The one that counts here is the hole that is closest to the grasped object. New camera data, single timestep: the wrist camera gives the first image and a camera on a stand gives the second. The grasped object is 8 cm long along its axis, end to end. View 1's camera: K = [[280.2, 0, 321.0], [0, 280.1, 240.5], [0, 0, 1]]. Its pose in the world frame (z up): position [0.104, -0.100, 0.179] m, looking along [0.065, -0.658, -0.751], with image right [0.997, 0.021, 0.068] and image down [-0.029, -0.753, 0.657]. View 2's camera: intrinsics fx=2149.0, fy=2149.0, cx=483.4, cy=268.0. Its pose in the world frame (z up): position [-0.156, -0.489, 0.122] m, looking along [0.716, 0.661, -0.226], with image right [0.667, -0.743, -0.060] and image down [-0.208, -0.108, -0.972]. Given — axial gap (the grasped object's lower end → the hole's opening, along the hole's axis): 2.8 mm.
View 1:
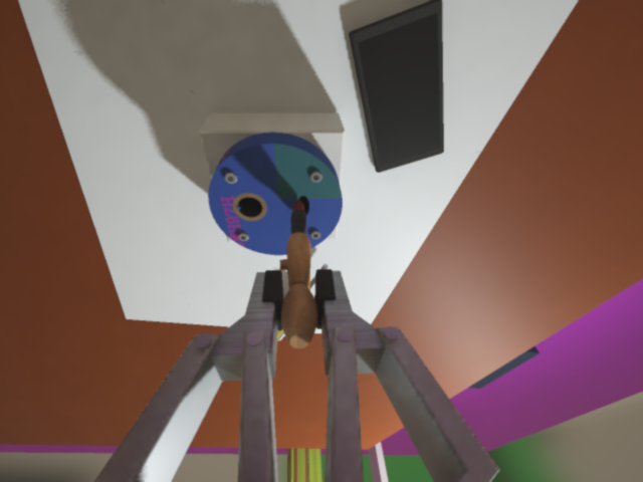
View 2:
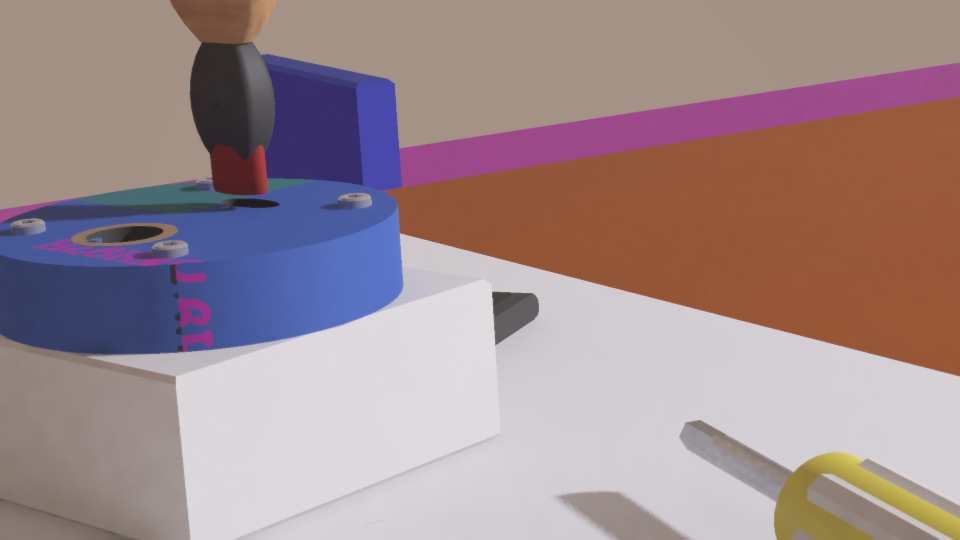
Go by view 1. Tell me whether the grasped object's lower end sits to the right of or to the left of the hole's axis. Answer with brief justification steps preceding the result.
Tip at (298, 210), hole at (303, 206)
Gap along the axis ≈ 2.8 mm
Pushed straight in, it lands at (298, 207)
Its miss has a component of 4.8 px to the left
Scale that way ≈ 1.77 px/mm
Offset = 4.8 / 1.77 = 2.7 mm
Answer: left
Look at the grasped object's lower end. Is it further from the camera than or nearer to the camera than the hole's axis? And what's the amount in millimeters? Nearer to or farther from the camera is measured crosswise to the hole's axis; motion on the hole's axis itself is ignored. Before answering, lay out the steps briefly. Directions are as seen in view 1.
View 1: tip at (298, 210), hole at (303, 206)
View 2: tip at (240, 191), hole at (250, 203)
Let g be the gap along the axis, d the offset away from view 1's camera, and s the offset to the right in view 1
s ≈ -2.7 mm
In view 1 it looks 2.0 mm out along the axis: 0.56 g + 0.83 d + 0.01 s = 2.0
In view 2 it looks 2.3 mm out along the axis: 0.98 g - 0.14 d + 0.12 s = 2.3
Solving: g = 2.8 mm, d = 0.6 mm
Answer: further, 0.6 mm
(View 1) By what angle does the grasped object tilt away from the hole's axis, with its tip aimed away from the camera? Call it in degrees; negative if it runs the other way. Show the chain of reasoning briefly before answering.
Tip at (298, 210)
50 mm back along its center line: (299, 277)
If it were straight, that would be at (299, 277)
The difference has a component of 0.3 px nearer to the camera
At about 1.57 px/mm, that's 0.3 / 1.57 = 0.2 mm
Its rear end leans asin(0.2 / 50) = 0° that way
Answer: 0
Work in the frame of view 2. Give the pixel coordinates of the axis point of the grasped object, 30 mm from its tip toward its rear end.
(225, 29)
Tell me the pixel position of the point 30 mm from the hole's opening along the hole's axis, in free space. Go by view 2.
(236, 42)
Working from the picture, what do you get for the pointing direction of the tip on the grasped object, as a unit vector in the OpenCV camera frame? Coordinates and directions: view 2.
[0.06, 0.97, 0.23]
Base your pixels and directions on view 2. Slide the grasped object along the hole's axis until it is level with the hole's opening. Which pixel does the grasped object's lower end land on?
(241, 206)
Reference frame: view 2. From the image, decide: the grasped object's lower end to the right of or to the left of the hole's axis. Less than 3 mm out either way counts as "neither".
neither
